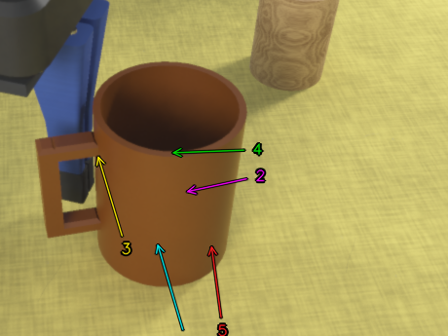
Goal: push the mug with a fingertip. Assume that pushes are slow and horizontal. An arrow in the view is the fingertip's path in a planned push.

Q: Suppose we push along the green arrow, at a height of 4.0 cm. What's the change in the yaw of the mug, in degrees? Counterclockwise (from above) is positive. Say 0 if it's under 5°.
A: 25
